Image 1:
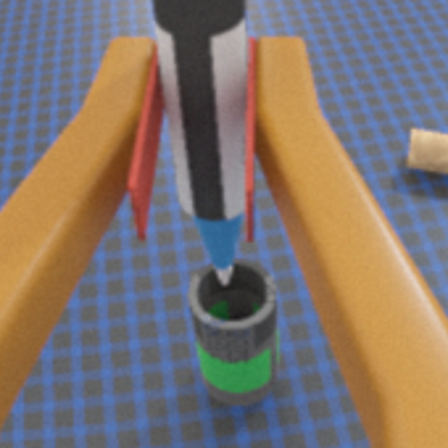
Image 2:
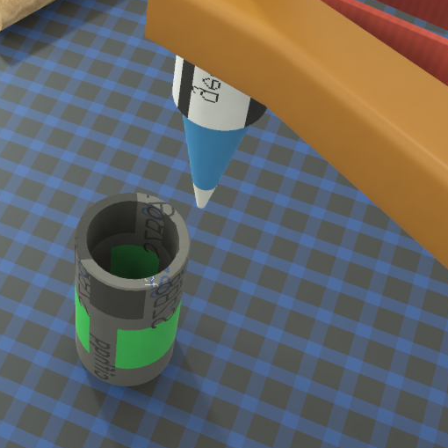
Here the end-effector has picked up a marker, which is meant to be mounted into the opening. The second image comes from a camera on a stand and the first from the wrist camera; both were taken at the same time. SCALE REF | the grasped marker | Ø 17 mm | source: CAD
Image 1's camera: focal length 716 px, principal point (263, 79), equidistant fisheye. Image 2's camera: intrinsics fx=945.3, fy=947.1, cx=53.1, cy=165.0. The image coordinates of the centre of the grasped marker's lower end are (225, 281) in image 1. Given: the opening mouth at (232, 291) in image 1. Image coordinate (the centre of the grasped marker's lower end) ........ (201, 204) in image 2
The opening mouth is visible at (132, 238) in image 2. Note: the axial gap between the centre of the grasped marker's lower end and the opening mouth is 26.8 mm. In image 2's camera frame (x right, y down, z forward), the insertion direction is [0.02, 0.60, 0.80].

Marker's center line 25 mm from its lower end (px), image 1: (218, 220)
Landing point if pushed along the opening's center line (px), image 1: (230, 334)
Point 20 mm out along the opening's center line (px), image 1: (228, 251)
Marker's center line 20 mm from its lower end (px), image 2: (211, 144)
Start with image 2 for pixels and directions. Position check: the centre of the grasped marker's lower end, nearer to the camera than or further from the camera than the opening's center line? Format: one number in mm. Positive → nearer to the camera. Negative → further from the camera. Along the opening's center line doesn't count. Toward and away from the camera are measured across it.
6.8
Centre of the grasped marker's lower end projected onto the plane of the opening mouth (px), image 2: (189, 271)
